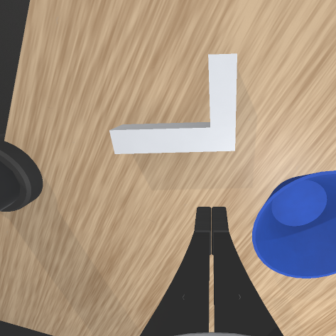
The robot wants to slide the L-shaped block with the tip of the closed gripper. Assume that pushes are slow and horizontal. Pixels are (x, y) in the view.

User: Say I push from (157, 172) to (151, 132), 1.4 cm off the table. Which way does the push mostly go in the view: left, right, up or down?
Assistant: up

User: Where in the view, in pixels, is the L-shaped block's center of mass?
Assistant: (190, 123)

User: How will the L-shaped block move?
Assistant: It slides, and turns clockwise by about 20° (seen from above).
